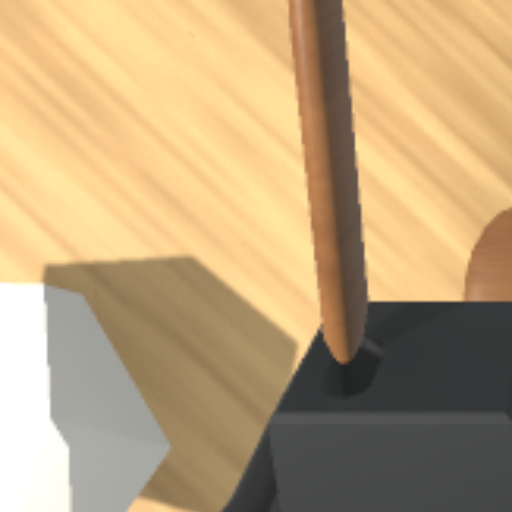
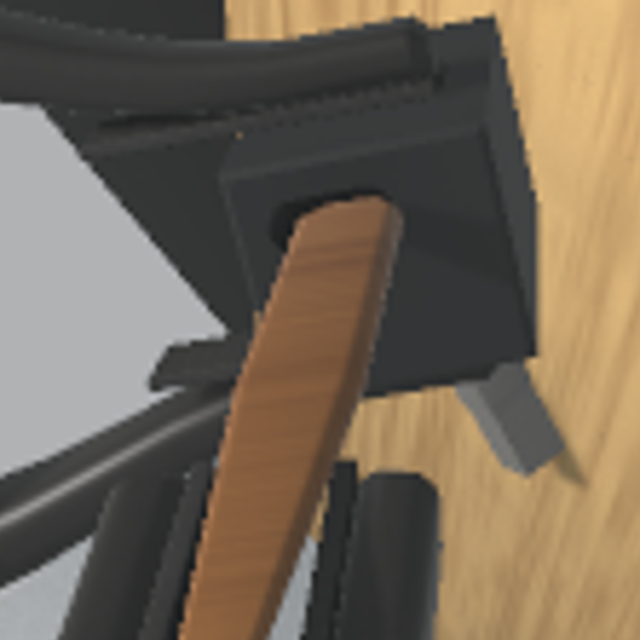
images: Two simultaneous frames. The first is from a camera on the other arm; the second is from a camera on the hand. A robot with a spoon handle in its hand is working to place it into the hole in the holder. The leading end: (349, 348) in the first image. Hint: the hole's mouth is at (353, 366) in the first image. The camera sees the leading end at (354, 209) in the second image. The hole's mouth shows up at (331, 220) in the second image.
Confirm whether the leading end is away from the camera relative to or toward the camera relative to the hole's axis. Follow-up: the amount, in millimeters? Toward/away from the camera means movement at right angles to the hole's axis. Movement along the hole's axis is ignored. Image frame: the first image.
Away, 2.8 mm
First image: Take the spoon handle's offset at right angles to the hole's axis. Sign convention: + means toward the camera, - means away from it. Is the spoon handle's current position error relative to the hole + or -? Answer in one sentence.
The error is -.
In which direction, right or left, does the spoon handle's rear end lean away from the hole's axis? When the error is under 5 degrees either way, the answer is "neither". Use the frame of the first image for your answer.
neither
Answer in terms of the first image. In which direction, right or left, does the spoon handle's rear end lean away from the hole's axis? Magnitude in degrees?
Right, 1 degree
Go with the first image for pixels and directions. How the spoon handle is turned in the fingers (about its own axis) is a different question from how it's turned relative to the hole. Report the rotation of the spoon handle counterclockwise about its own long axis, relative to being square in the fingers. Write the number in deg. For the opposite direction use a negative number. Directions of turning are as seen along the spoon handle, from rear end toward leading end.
8
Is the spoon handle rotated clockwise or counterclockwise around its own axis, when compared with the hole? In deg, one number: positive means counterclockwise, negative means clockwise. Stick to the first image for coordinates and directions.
-2
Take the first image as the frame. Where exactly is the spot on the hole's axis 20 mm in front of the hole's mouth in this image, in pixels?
(336, 206)
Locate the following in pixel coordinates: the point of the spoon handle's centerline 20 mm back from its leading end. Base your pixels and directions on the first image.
(334, 191)
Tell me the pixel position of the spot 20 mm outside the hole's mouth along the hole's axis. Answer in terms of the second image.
(306, 301)
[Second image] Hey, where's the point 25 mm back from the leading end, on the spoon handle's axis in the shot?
(321, 316)
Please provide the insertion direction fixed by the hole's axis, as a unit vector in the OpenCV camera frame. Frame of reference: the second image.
[-0.01, -0.30, 0.95]
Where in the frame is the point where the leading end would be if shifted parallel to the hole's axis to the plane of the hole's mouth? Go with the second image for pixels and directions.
(355, 206)
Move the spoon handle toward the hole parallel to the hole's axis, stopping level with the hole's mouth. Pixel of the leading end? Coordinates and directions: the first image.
(350, 354)
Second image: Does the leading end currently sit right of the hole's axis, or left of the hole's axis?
Right
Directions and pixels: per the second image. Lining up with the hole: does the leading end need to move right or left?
Left
